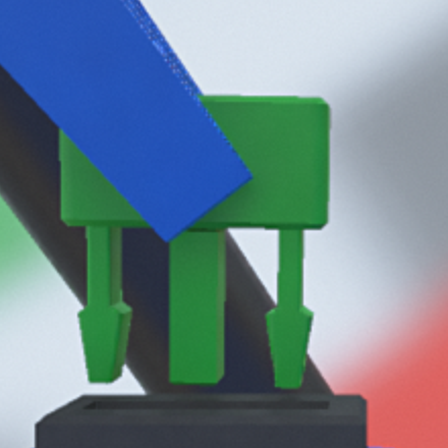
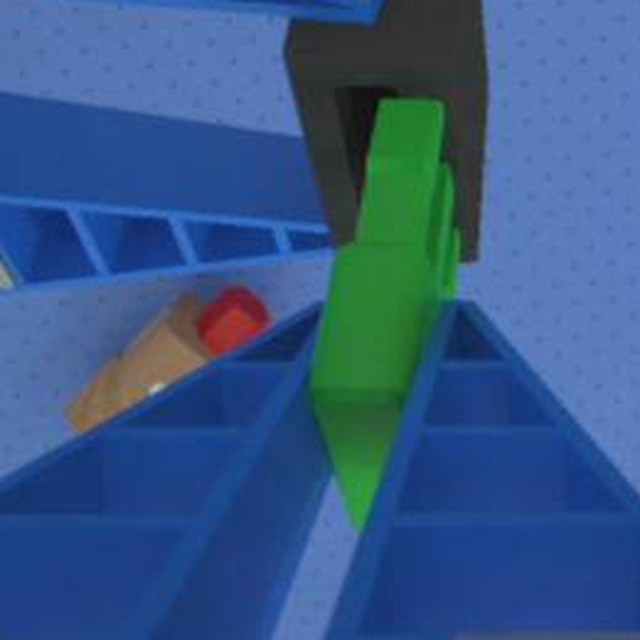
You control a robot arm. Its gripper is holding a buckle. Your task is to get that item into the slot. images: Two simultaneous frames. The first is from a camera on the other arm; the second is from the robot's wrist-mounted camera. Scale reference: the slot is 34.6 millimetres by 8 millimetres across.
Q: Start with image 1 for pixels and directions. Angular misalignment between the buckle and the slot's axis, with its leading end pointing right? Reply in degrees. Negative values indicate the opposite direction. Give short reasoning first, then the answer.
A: Leading end at (197,381)
30 mm back along its center line: (197,177)
If it were straight, that would be at (195,178)
The difference has a component of 2.3 px right
At about 6.94 px/mm, that's 2.3 / 6.94 = 0.3 mm
Its tail end leans asin(0.3 / 30) = 1° that way, so its leading end points left
Answer: -1
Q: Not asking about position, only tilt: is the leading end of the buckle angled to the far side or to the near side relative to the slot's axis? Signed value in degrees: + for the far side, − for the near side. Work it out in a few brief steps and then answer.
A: If it were straight, the buckle would be seen about 82° from end-on
It's seen about 80° from end-on
Its tail end leans 82 - 80 = 2° to the near side, so its leading end points to the far side
Answer: 2
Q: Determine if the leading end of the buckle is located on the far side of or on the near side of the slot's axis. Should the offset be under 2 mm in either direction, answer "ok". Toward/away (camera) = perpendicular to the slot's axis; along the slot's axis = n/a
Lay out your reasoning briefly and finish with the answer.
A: Image 1: leading end at (197,381), slot at (208,405)
Image 2: leading end at (423,176), slot at (380,172)
Let g be the gap along the axis, d the offset away from image 1's camera, and s the offset to the right in image 1
s ≈ -1.5 mm
In image 1 it looks 3.6 mm out along the axis: 0.99 g + 0.16 d = 3.6
In image 2 it looks 5.5 mm across the axis (right is positive): 0.94 d + 0.35 s = 5.5
Solving: g = 2.6 mm, d = 6.4 mm
Answer: Far side
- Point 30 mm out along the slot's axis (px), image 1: (206,193)
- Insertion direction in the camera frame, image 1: [0.00, 1.00, 0.06]
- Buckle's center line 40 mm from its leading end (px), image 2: (379,465)
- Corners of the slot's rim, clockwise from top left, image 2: (331,86), (396,85), (423,246), (367,246)
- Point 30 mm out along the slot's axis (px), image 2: (354,372)
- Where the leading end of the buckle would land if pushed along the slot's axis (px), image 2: (424,160)
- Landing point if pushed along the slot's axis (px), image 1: (197,398)
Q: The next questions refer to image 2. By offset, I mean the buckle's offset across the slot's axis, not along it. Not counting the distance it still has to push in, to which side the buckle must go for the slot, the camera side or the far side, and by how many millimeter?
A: To the far side, 3.6 mm.
